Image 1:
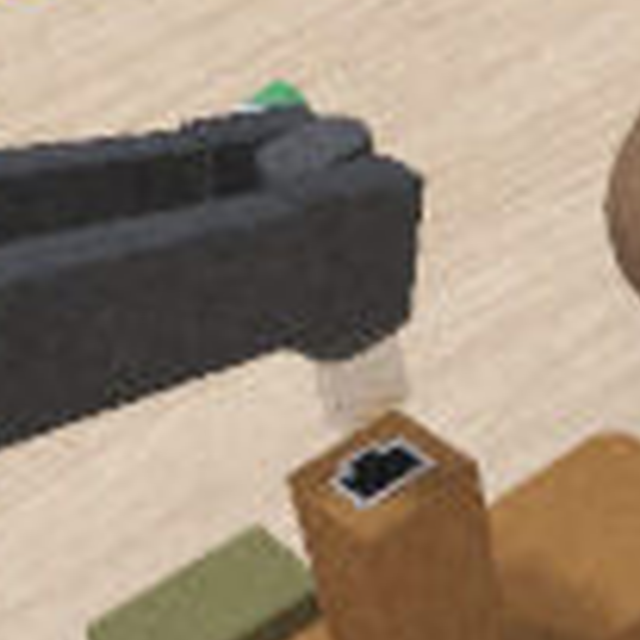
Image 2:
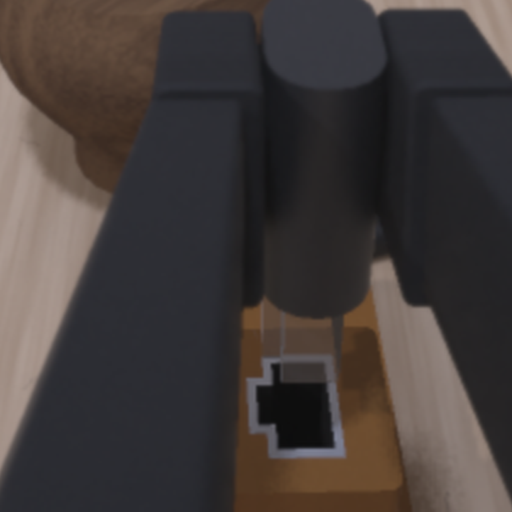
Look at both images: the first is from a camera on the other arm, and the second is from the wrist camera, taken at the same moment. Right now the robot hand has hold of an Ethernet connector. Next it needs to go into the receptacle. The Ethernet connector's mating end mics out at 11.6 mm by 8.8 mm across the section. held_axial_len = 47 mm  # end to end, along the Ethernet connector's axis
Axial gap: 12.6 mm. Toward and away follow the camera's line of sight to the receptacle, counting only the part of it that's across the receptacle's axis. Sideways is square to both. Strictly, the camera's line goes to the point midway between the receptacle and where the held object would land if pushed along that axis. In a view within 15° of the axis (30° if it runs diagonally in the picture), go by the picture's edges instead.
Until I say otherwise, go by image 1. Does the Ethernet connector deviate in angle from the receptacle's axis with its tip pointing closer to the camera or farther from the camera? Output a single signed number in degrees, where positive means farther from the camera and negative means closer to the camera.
0.0
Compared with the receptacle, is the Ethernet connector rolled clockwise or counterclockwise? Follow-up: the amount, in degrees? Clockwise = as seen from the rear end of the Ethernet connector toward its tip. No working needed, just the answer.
1.0° clockwise
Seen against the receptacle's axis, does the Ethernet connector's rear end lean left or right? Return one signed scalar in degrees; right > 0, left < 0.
0.0
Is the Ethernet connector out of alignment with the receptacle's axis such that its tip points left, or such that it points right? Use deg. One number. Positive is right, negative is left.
0.0
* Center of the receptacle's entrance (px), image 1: (381, 472)
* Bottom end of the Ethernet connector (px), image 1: (368, 409)
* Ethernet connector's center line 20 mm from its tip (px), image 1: (344, 302)
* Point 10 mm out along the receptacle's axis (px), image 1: (370, 422)
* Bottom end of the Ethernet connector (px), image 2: (306, 341)
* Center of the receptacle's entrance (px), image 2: (301, 404)
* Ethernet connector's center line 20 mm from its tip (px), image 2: (312, 225)
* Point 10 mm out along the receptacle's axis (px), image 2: (304, 354)
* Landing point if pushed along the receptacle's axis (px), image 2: (303, 404)
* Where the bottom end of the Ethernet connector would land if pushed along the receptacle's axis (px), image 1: (382, 473)
